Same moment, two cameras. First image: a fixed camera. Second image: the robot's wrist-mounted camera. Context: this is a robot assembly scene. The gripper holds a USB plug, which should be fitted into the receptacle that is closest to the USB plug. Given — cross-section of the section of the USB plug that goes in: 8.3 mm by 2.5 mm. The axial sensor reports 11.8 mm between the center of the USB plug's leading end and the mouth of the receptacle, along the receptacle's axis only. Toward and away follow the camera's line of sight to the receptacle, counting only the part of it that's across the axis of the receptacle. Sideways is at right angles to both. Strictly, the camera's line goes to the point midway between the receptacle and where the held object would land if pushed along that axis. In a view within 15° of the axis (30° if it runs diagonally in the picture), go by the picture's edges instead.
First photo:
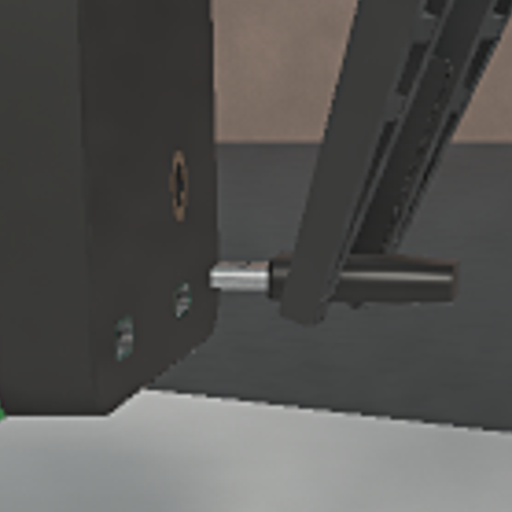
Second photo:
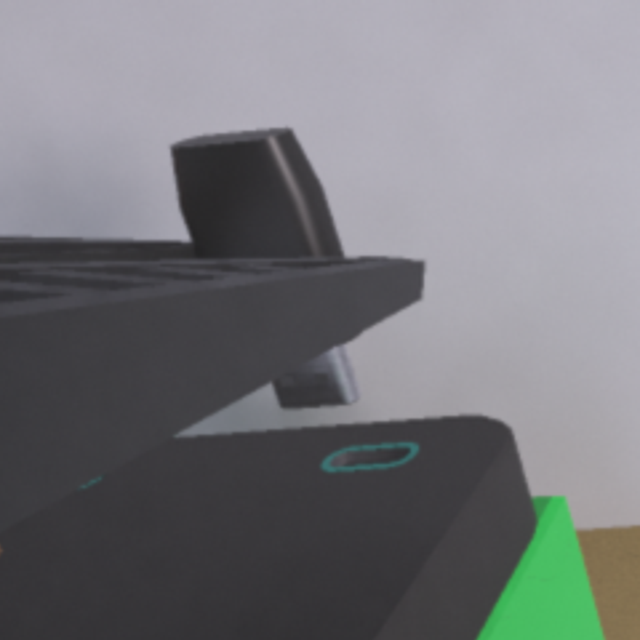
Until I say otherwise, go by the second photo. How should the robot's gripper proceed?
Tilt the USB plug's rear end 2° to the near side, pivoting on its tip. Shift the USB plug 2.6 mm right and 7.8 mm to the far side. Then guide it straight in.
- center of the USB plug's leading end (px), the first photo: (215, 274)
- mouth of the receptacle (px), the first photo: (123, 337)
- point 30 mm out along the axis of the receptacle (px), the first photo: (372, 337)
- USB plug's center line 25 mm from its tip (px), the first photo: (428, 280)
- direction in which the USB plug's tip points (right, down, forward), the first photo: [-0.98, -0.04, 0.20]
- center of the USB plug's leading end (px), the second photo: (321, 402)
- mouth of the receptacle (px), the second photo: (370, 457)
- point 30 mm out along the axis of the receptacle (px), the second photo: (285, 210)
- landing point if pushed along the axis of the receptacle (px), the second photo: (356, 498)
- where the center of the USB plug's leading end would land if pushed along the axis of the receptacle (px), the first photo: (117, 275)
